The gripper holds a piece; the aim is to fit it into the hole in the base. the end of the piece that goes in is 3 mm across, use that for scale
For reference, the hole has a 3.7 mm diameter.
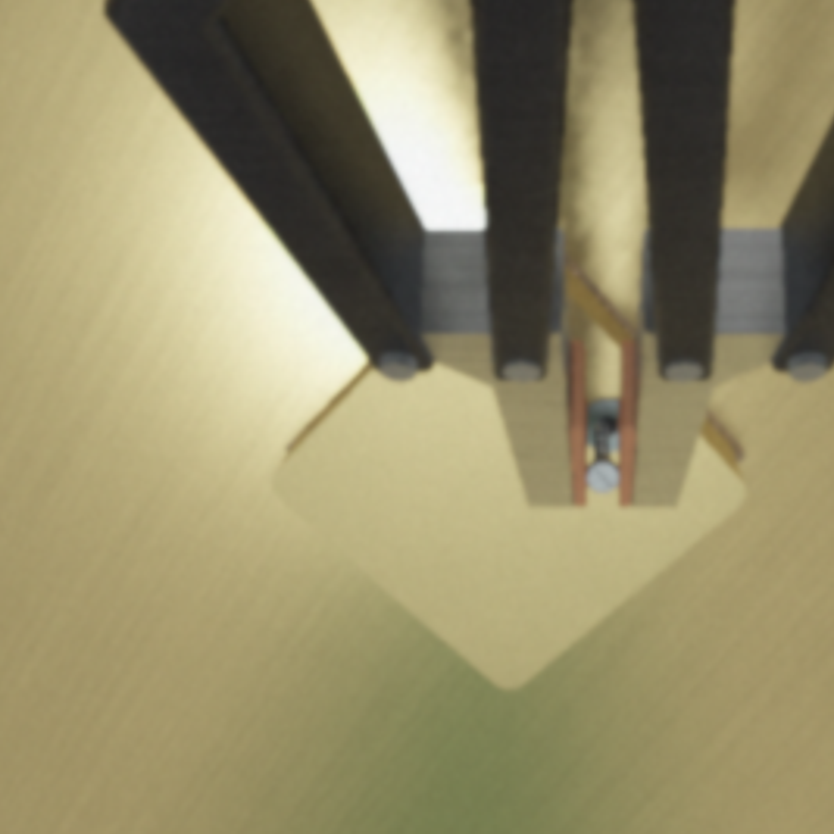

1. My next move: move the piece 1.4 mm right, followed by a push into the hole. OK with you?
Yes. It's already straight, so go ahead.
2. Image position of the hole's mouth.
(607, 426)
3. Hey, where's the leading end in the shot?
(600, 430)
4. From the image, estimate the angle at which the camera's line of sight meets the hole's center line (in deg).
19°
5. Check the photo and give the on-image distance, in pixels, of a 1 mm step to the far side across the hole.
5.2
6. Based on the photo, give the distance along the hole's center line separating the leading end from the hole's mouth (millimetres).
1.9 mm
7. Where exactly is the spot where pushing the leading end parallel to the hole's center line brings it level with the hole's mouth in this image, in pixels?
(600, 426)
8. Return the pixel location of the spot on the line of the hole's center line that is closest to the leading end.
(607, 429)
